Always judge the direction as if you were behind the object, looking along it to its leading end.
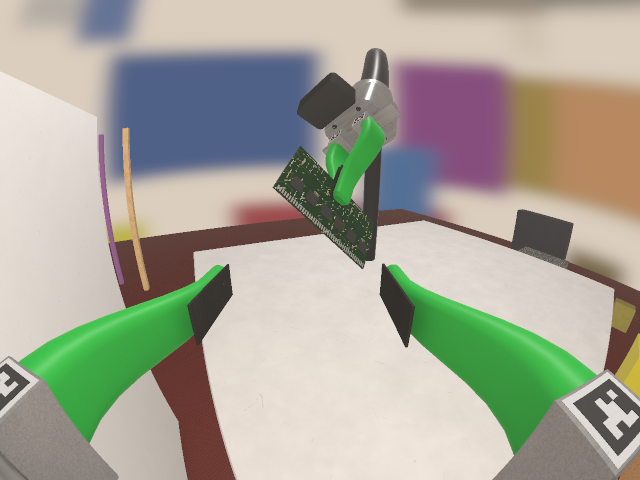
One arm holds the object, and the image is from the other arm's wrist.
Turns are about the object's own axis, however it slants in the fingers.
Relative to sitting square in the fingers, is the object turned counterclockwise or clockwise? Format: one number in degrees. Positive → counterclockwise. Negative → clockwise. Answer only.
3
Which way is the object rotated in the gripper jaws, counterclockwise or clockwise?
counterclockwise
